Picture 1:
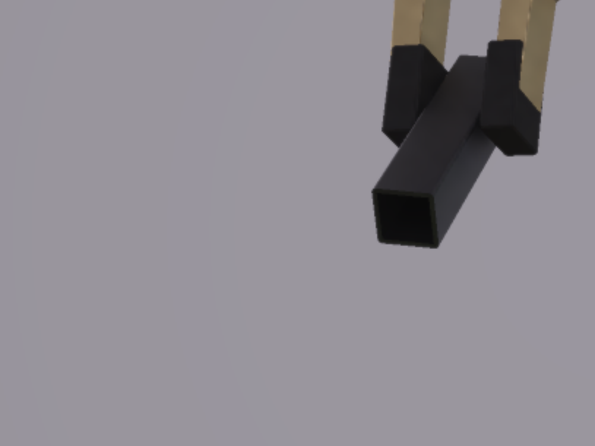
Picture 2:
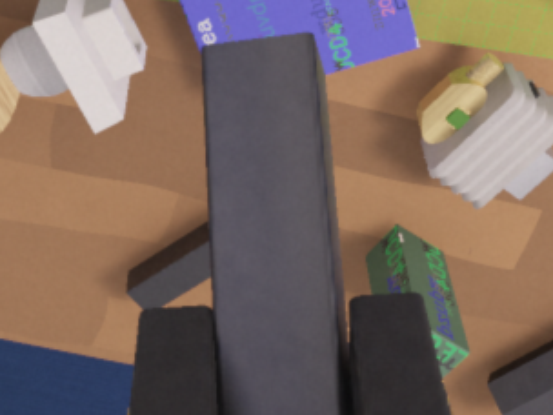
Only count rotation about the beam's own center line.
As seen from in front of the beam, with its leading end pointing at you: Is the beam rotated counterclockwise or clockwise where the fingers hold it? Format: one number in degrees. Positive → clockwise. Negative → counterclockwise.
8
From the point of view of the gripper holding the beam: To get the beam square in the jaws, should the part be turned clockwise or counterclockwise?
Clockwise
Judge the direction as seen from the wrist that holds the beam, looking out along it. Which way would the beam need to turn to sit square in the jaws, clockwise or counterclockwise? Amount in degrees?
Clockwise, 8 degrees
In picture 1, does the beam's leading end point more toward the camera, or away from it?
Toward
